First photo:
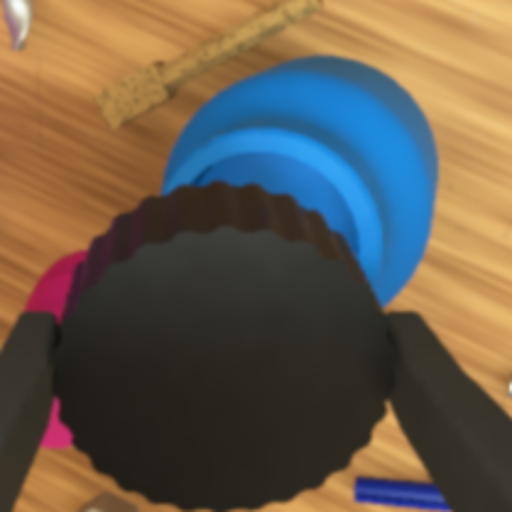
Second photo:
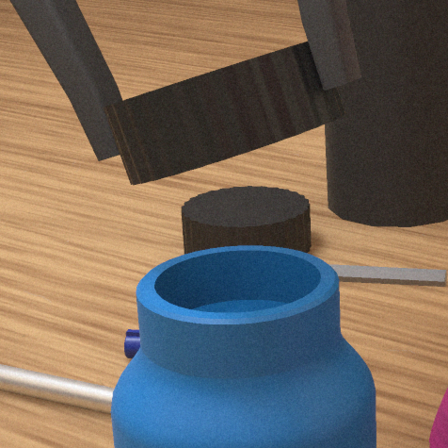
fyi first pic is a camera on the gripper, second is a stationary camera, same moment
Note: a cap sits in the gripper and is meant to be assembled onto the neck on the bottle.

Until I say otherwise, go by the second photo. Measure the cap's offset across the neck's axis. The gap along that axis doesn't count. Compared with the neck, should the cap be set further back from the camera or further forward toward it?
Further forward
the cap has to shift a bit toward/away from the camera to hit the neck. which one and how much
toward, 5 mm
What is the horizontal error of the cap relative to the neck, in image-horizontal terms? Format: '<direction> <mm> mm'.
right 2 mm
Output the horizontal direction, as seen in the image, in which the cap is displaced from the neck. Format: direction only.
right
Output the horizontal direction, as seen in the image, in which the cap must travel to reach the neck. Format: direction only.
left
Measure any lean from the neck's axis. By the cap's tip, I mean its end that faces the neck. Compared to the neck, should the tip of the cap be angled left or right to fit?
Left.
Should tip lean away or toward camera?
away
